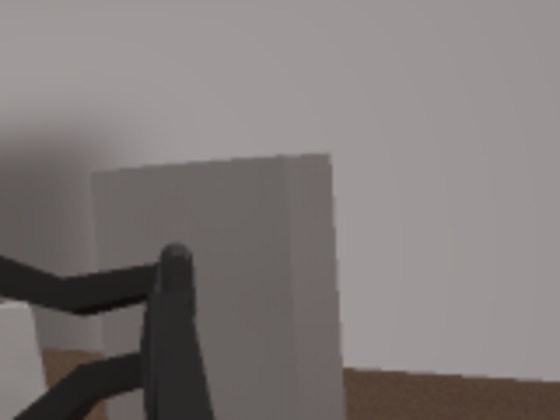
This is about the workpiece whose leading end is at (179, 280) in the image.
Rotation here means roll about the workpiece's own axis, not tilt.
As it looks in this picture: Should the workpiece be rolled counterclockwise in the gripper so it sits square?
Yes
